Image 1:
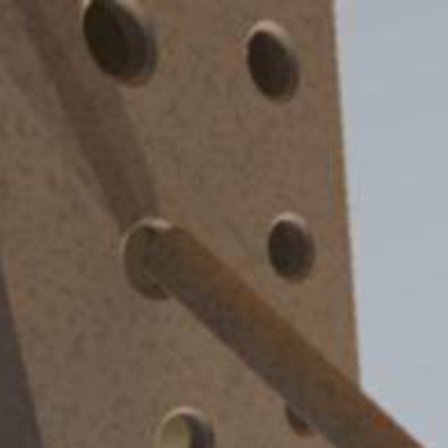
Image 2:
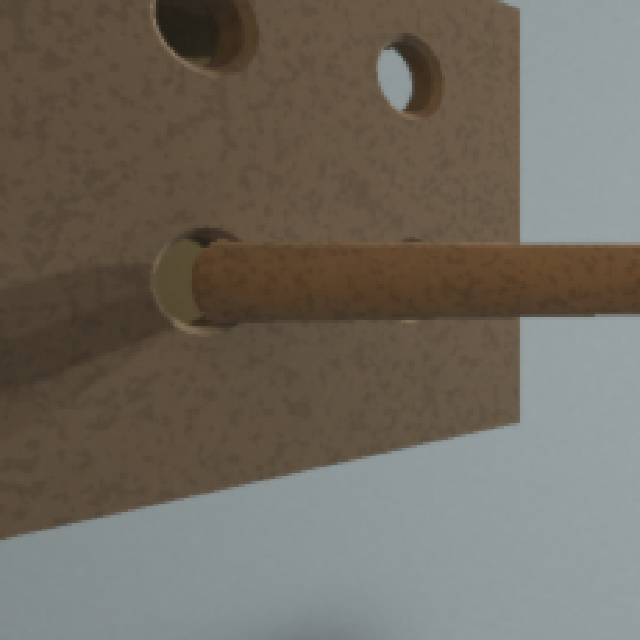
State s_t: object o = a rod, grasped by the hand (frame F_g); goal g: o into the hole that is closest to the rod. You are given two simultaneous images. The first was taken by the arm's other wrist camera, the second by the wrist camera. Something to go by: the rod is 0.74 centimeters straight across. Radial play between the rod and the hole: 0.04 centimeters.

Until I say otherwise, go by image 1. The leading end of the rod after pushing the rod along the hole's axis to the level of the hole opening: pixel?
[154, 246]
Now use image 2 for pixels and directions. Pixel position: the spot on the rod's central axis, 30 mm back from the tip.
[556, 280]
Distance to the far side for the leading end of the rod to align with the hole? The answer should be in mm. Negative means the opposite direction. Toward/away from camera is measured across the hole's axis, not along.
1.6
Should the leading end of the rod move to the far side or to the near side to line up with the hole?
far side
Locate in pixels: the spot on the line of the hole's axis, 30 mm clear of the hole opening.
[476, 280]
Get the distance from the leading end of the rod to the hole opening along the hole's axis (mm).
1.7 mm
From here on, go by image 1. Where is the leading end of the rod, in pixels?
[163, 247]
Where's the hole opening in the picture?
[156, 259]
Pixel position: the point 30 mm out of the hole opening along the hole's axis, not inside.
[342, 277]
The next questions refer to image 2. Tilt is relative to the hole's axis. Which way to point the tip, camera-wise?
Away from the camera.
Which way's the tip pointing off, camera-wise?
Toward the camera.
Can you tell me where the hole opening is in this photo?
[208, 281]
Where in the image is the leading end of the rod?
[204, 282]
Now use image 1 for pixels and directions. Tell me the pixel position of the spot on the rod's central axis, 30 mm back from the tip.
[331, 404]
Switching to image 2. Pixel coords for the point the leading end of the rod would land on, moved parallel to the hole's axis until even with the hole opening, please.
[191, 282]
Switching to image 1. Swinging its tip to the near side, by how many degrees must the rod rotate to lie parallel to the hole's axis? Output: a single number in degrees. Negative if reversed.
-5
